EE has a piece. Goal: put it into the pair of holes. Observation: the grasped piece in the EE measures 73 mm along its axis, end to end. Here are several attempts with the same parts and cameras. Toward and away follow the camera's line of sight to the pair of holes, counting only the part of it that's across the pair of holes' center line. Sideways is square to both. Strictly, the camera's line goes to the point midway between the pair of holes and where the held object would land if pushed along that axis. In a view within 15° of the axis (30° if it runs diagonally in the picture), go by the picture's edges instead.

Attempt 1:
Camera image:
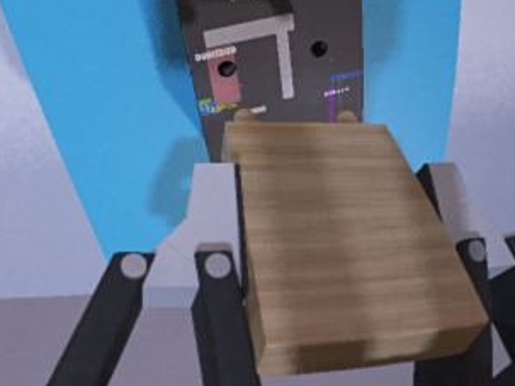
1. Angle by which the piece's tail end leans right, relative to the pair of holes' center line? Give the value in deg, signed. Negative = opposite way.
-3
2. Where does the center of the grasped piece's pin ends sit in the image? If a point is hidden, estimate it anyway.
(295, 116)
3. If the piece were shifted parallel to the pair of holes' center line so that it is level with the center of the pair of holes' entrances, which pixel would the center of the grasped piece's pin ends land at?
(275, 77)

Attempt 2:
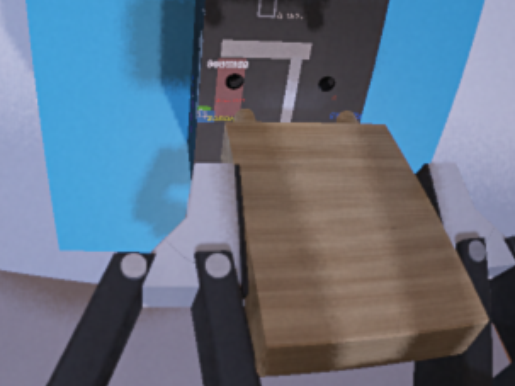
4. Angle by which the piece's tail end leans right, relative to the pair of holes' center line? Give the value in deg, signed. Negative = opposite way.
0
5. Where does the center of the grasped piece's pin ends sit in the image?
(295, 116)
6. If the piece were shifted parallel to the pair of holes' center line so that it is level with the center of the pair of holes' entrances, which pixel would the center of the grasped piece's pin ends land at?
(281, 82)

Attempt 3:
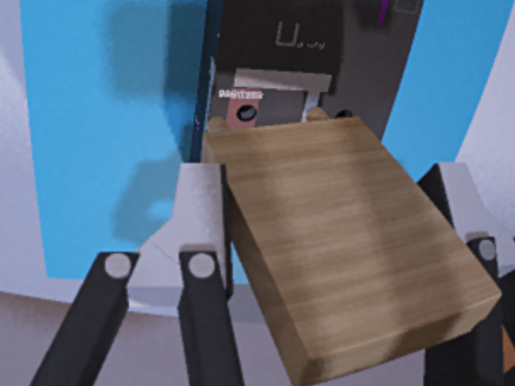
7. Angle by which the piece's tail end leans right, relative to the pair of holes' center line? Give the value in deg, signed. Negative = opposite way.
10
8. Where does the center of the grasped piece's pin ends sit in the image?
(266, 119)
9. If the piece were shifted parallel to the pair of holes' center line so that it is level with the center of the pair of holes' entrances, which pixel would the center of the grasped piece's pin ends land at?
(264, 111)

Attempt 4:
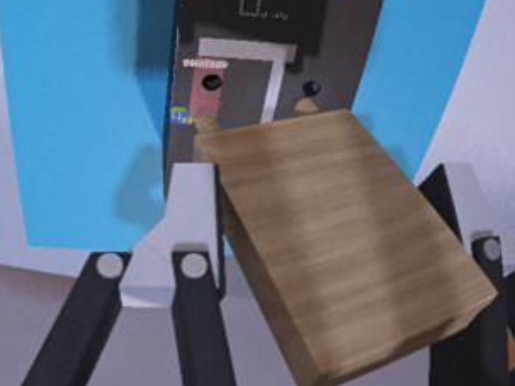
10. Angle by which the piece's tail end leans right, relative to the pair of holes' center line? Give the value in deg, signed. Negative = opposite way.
14
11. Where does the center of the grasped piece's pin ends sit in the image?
(255, 113)
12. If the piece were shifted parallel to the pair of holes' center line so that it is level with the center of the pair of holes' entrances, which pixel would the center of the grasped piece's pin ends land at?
(249, 90)

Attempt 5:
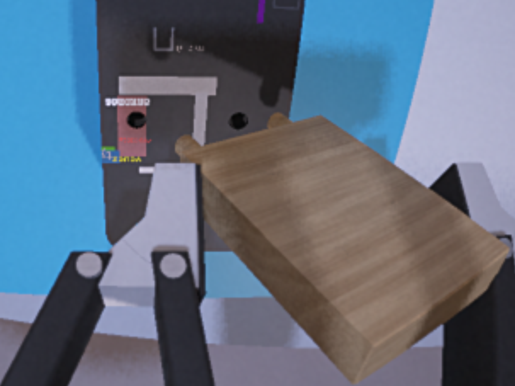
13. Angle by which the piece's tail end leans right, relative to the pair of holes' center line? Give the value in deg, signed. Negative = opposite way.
25
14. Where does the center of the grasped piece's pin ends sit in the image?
(231, 131)
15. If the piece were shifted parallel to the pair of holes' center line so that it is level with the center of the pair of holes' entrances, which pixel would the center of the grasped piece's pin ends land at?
(226, 112)

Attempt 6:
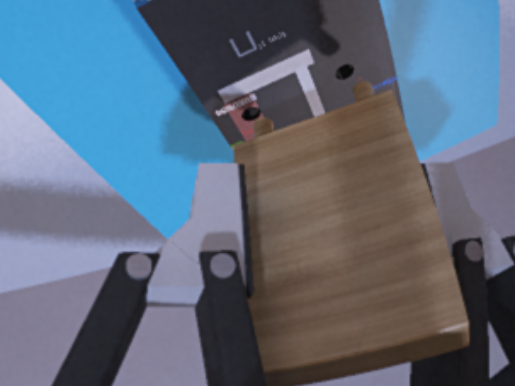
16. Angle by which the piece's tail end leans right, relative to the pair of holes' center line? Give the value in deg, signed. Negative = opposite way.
-8
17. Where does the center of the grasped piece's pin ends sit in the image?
(312, 106)
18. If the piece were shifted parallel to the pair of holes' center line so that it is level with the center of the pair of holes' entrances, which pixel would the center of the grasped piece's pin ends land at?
(304, 89)

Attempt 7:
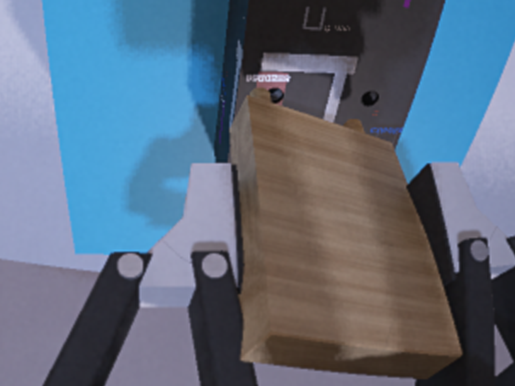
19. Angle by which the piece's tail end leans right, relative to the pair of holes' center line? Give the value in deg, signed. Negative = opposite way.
-4
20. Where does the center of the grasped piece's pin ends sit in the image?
(307, 110)
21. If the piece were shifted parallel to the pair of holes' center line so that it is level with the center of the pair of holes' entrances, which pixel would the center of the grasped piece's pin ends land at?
(303, 99)

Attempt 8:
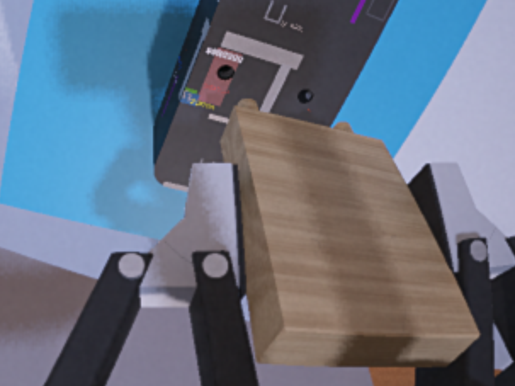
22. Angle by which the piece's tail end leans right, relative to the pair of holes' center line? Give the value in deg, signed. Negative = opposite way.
0
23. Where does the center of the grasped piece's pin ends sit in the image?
(295, 117)
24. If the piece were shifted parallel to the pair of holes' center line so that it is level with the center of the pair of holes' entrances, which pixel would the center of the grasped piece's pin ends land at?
(274, 66)
